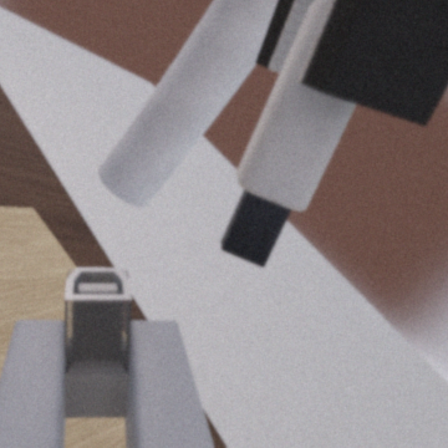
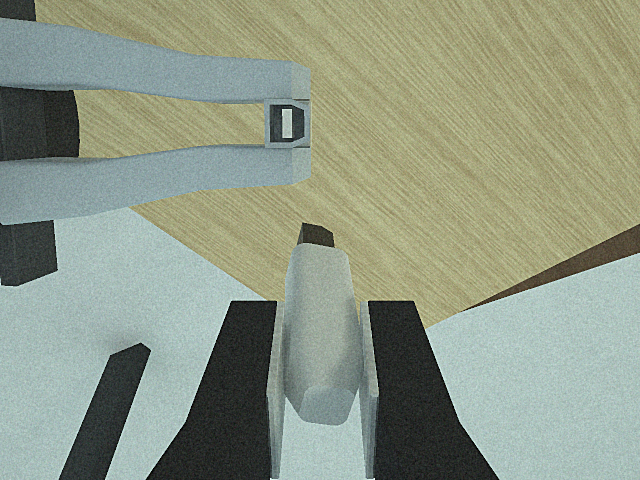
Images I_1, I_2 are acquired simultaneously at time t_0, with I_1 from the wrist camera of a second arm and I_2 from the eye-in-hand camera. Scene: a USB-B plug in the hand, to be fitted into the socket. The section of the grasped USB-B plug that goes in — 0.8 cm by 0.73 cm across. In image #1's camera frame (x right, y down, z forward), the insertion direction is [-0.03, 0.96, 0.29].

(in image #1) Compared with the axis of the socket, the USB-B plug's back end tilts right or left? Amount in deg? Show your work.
Leading end at (240,252)
30 mm back along its center line: (311,98)
If it were straight, that would be at (258,88)
The difference has a component of 58.0 px right
At about 6.16 px/mm, that's 58.0 / 6.16 = 9.4 mm
Its back end leans asin(9.4 / 30) = 18° that way, so its leading end points left
Answer: right, 18°
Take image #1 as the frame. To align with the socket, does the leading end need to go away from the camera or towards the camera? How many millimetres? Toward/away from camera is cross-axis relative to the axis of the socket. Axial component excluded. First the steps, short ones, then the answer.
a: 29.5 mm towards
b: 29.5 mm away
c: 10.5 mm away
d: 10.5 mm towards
Leading end at (240,252), socket at (98,282)
Gap along the axis ≈ 2.7 mm
Pushed straight in, it lands at (239,266)
Its miss has a component of 29.9 px away from the camera
Scale that way ≈ 2.86 px/mm
Offset = 29.9 / 2.86 = 10.5 mm
Answer: d
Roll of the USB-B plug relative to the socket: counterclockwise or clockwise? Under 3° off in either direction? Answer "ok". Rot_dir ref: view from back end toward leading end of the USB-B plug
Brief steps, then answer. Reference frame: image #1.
Across its leading end, its midline runs from (220,243) to (261,261)
Matched to the socket, that would run from (220,245) to (260,259)
So it's rolled about 13° clockwise
Answer: clockwise
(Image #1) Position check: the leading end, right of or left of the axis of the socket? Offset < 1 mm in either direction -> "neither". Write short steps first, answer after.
Leading end at (240,252), socket at (98,282)
Gap along the axis ≈ 2.7 mm
Pushed straight in, it lands at (239,266)
Its miss has a component of 139.7 px right
Scale that way ≈ 5.71 px/mm
Offset = 139.7 / 5.71 = 24.5 mm
Answer: right
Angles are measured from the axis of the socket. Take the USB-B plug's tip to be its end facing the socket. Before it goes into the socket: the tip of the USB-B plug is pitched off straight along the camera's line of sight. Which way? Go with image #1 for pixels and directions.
Toward the lens
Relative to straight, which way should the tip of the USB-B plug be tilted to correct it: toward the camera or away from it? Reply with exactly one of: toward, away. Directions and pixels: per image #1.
away
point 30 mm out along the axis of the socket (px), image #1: (101,110)
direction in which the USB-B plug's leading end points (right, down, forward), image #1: [-0.35, 0.91, 0.21]
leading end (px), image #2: (314,239)
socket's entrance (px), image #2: (287,123)
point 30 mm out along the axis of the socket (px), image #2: (276,123)
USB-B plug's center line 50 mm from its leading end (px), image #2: (326,405)
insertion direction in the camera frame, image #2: [0.00, -0.19, 0.98]
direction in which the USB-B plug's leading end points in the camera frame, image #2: [-0.05, -0.50, 0.87]
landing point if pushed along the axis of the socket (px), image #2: (314,237)
